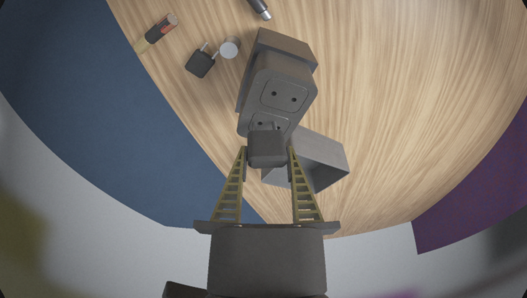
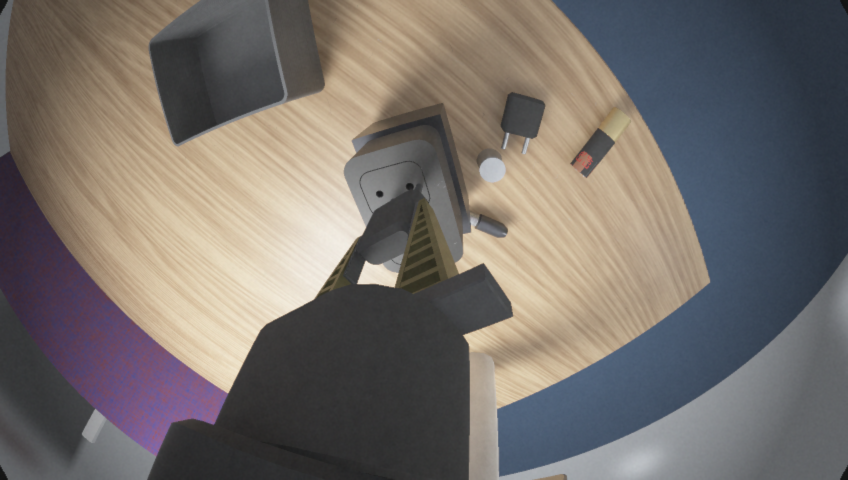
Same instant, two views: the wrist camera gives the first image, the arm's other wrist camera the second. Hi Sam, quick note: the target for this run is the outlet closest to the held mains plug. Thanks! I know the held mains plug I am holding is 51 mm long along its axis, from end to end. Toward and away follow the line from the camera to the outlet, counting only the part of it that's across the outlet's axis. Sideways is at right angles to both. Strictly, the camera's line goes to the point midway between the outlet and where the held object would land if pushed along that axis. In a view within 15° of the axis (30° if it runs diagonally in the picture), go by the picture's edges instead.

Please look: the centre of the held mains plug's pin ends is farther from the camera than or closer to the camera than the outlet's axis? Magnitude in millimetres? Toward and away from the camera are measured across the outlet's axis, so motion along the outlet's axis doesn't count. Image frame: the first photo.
closer, 5.5 mm
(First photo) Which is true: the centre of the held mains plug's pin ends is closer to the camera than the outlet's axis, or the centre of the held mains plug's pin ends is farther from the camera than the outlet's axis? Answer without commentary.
closer
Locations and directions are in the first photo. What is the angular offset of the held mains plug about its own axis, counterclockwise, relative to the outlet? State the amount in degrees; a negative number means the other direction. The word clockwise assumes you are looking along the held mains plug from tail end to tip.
18
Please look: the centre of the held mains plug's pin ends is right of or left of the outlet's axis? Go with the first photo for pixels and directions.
left
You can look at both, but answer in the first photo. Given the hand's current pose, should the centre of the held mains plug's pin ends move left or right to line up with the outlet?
right
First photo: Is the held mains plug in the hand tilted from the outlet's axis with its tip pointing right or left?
left
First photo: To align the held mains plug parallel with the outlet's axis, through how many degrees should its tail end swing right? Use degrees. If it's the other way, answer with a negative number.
-4
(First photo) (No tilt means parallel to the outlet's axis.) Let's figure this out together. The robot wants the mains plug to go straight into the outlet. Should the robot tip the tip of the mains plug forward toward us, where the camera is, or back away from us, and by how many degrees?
Forward toward us, 2 degrees.
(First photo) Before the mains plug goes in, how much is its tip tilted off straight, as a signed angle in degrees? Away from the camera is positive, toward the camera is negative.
+2°
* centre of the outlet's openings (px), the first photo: (269, 125)
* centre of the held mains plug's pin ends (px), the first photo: (264, 122)
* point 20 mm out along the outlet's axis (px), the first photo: (269, 140)
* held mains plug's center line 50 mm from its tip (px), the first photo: (267, 164)
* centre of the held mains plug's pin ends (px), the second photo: (406, 193)
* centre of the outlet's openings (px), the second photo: (394, 190)
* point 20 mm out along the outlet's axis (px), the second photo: (387, 205)
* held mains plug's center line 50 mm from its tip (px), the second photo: (386, 248)
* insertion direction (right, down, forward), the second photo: [0.09, -0.55, 0.83]
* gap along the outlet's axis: 1.0 mm
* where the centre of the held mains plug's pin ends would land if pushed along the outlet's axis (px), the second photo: (406, 193)
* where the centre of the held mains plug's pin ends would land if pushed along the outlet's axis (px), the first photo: (264, 121)
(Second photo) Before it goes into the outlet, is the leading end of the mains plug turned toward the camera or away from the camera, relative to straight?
toward
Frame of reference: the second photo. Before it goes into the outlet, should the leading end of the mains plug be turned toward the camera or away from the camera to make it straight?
away
